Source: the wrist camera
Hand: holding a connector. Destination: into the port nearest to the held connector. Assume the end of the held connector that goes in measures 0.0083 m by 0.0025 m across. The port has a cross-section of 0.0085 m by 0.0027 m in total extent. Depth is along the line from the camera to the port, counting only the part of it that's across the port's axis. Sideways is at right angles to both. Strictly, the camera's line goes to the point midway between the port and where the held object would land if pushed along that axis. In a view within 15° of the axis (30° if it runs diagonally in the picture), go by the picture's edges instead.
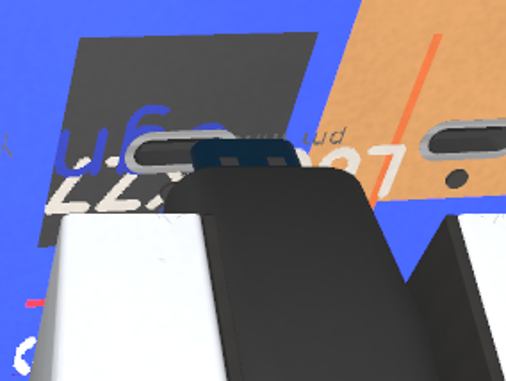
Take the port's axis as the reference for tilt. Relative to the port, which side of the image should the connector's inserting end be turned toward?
Left

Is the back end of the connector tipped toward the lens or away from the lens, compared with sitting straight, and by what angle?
Toward the lens, 6°

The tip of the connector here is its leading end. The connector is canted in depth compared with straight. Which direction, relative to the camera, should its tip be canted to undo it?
Toward the camera

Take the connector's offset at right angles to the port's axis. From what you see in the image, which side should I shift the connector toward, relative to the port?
The left

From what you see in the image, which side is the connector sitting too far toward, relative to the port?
The right

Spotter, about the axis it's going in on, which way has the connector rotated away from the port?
Counterclockwise

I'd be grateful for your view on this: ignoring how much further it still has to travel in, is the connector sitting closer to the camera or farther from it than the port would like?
closer
